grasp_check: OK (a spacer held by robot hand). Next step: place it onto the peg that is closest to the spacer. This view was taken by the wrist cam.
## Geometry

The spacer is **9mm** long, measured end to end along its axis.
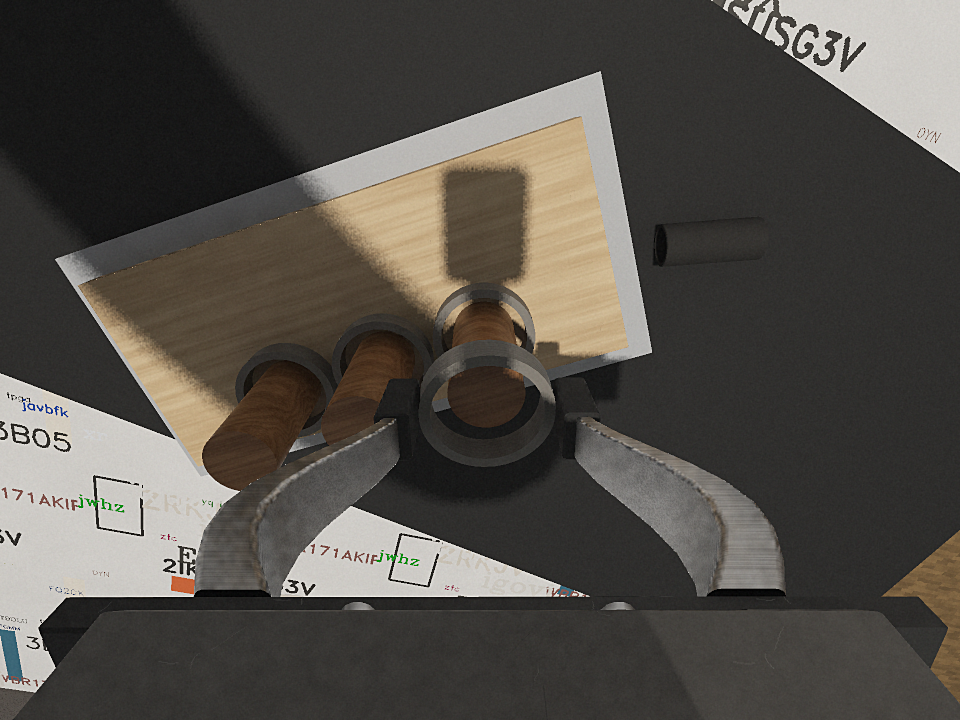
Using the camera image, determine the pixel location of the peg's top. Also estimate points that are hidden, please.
[486, 394]
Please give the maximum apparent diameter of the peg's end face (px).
78 px
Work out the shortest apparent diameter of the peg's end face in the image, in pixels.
68 px
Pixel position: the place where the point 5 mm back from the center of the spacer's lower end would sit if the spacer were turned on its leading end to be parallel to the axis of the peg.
[486, 404]
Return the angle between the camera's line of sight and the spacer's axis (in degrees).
35 degrees
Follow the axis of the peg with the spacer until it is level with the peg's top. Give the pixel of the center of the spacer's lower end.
[485, 393]
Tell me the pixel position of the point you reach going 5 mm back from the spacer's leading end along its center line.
[486, 406]
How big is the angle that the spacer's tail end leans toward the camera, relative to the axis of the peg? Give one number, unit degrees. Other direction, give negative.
-6
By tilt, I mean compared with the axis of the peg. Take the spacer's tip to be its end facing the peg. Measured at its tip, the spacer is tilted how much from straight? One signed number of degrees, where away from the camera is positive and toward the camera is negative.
-6°
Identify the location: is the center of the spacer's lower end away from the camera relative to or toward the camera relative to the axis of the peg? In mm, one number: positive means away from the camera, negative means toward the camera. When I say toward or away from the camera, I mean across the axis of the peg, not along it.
-0.4
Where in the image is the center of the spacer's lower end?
[485, 396]
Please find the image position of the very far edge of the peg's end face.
[487, 427]
